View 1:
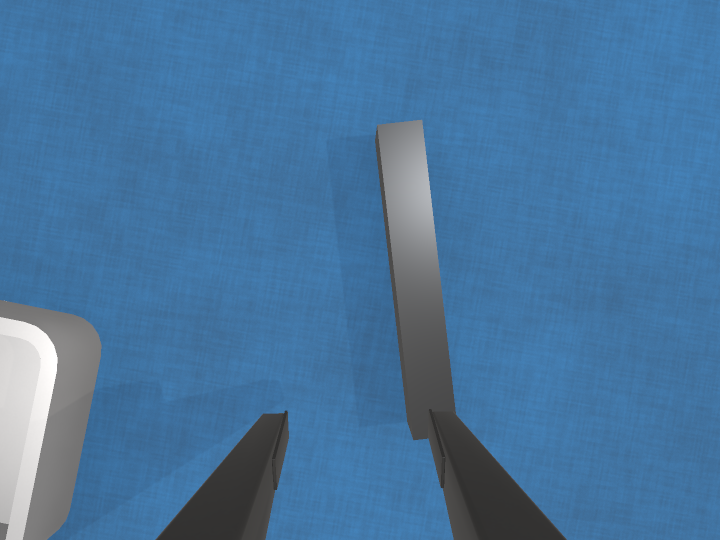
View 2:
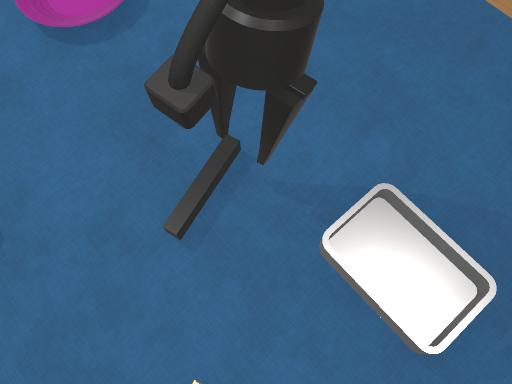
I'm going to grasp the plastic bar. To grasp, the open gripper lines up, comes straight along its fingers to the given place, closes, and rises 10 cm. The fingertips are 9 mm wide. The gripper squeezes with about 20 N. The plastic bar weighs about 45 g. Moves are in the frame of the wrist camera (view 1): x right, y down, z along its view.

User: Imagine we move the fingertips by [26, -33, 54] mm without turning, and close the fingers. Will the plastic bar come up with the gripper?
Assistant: Yes

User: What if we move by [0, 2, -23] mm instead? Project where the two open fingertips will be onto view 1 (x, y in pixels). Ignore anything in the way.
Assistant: [274, 459] and [441, 457]

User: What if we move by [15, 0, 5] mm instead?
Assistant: [338, 418] and [473, 417]

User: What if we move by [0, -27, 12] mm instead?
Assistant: [294, 332] and [422, 330]
